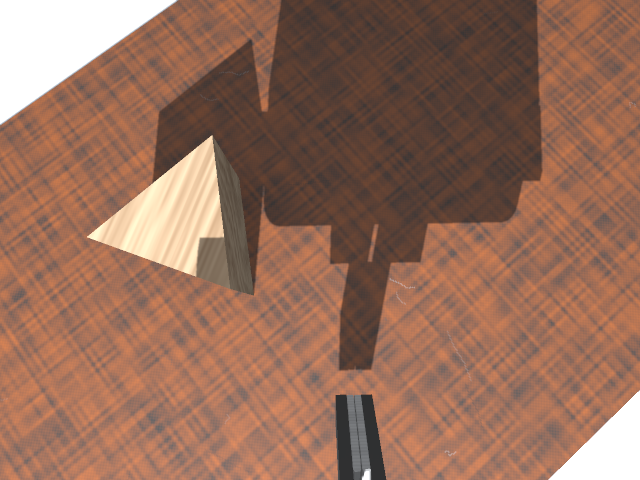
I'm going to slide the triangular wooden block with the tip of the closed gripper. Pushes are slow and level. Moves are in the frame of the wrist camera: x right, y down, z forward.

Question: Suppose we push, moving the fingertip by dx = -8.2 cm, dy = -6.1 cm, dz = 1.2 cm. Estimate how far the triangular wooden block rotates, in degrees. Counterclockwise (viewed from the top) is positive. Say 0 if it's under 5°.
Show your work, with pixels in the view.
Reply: The push goes from (353, 409) to (140, 241).
In the view, it goes mostly left.
The center of mass is at (197, 232). Projected to the push's height, it's at (201, 234).
The push's line passes below the center of mass.
Pushing left, below the center of mass, turns it clockwise.
Answer: -10

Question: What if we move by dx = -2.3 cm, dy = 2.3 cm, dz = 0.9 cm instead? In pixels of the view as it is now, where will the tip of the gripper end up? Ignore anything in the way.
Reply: (292, 458)

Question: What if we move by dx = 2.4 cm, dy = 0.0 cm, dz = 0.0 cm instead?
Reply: (419, 409)

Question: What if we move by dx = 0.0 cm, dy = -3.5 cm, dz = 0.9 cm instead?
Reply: (351, 307)

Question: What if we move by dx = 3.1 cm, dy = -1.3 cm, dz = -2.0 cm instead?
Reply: (458, 395)

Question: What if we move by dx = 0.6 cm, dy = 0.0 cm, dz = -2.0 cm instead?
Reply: (376, 437)
